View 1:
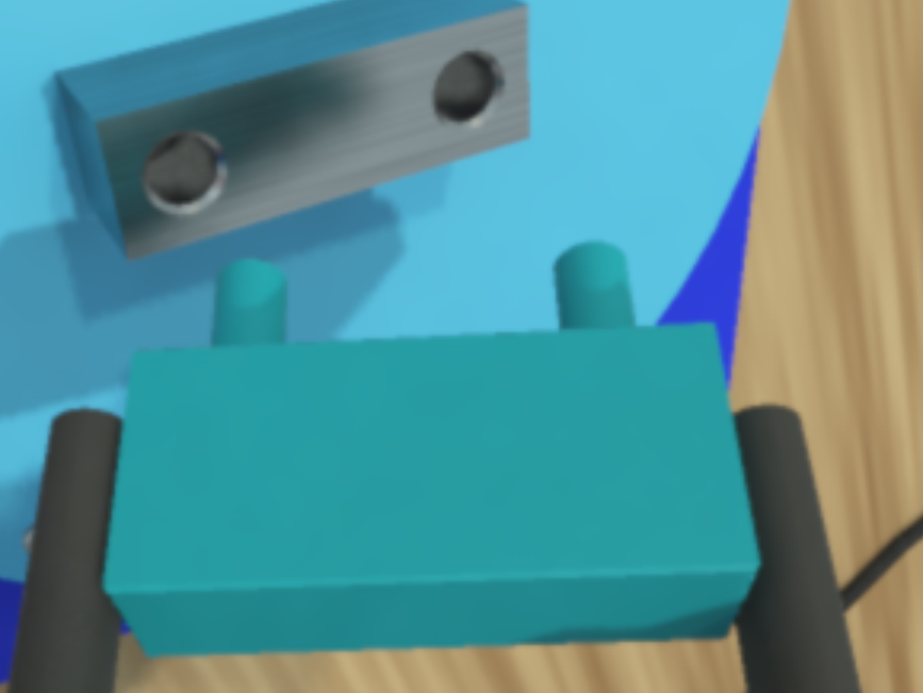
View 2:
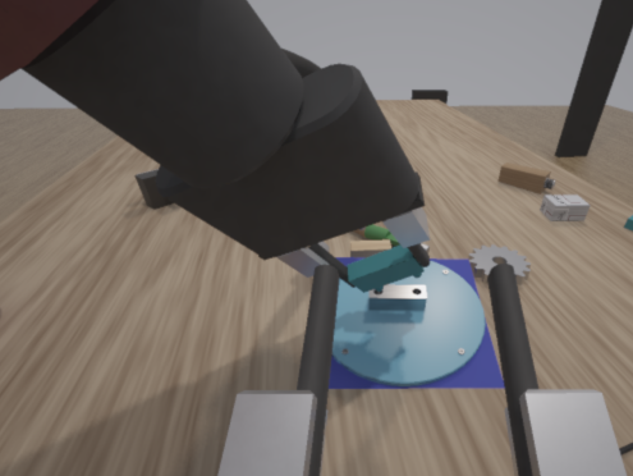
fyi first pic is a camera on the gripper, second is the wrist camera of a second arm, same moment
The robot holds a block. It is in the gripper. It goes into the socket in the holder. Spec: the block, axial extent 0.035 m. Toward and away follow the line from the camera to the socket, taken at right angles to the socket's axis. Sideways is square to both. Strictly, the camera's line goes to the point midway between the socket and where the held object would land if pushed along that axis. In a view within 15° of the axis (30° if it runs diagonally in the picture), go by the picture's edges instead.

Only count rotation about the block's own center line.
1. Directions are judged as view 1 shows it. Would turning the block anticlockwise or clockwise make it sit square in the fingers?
clockwise
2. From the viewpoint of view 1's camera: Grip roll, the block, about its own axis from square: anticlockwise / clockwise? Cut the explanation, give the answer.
anticlockwise
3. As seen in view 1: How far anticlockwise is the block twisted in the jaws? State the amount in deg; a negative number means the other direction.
4
